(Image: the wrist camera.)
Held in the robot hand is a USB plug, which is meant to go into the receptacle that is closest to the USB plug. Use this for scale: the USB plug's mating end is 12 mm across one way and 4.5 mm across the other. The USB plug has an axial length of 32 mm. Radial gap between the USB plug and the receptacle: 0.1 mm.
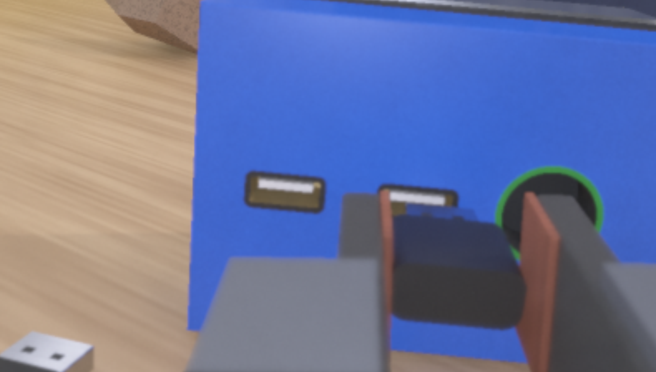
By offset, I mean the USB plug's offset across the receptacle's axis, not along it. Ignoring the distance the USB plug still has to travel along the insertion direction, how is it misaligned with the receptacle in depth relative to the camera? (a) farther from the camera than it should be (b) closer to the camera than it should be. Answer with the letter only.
a

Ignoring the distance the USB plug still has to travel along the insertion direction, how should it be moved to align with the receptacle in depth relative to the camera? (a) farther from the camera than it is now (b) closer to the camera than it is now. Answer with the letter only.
b

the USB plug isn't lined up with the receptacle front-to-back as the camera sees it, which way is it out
back, away from the camera

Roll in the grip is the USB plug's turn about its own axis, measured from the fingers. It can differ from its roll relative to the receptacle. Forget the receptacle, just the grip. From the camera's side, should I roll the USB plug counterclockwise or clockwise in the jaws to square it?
counterclockwise

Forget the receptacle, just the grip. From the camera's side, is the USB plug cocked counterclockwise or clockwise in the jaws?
clockwise

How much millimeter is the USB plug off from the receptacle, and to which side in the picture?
3.2 mm to the right
